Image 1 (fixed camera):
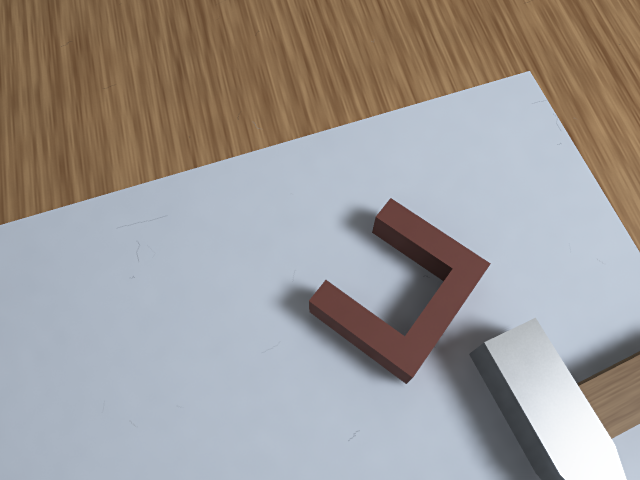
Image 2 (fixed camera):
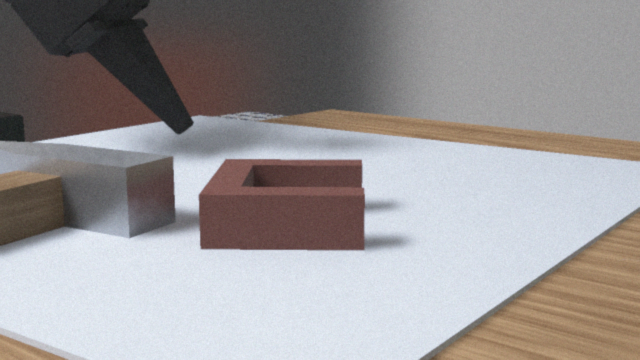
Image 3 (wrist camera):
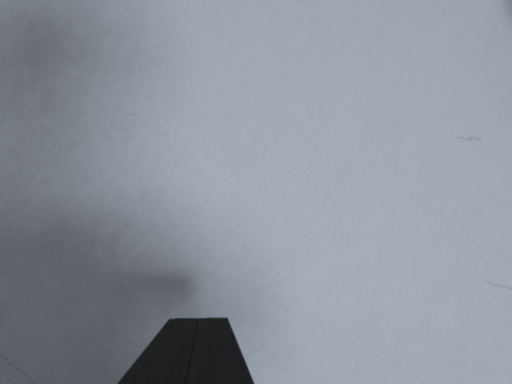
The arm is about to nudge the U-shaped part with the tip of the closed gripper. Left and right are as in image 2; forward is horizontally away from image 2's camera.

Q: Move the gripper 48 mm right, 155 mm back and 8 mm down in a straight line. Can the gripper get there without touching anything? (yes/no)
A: no
